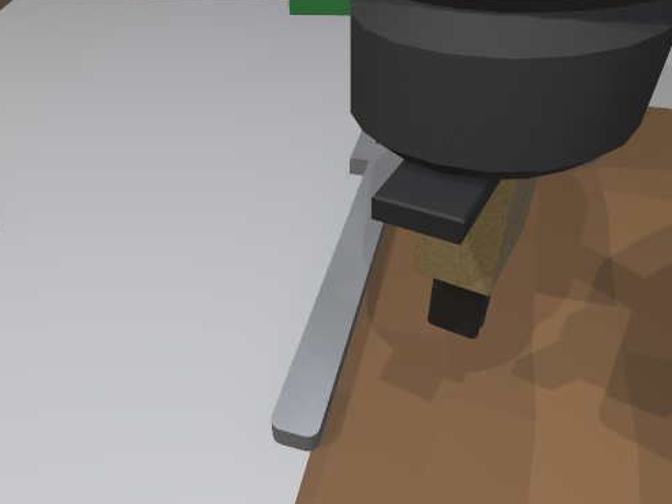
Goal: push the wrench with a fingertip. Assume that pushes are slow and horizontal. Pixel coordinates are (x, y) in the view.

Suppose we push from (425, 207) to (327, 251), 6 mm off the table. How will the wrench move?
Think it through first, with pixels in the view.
In the view, it goes mostly left.
The center of mass is at (362, 233).
The push's line passes through the center of mass.
Pushing left, through the center of mass, slides it with almost no turn.
Answer: It slides along with almost no turn.
